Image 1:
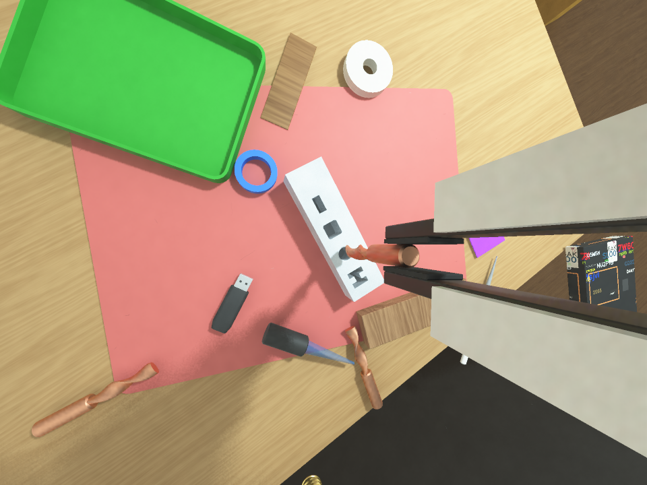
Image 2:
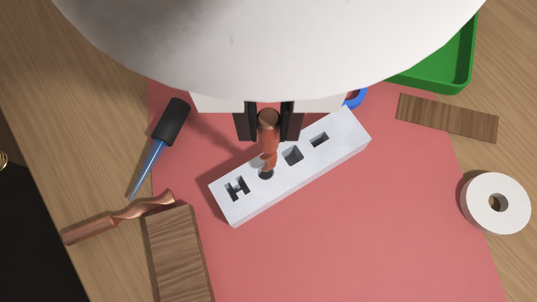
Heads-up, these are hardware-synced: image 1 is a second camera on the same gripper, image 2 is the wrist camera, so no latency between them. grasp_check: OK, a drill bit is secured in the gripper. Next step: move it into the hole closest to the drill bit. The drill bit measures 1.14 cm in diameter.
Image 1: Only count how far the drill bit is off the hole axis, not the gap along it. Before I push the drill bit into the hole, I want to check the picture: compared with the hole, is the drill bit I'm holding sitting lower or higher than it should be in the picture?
higher
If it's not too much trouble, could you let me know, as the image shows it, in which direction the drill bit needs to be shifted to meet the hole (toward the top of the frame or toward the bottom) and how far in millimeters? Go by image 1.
Toward the bottom of the frame, 2.6 mm
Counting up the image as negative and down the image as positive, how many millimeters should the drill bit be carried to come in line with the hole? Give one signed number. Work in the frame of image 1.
+2.6 mm
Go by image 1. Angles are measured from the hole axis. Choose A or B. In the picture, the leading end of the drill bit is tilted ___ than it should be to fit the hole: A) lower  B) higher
A
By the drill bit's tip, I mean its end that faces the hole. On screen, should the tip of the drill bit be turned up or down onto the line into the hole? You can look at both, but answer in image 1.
up
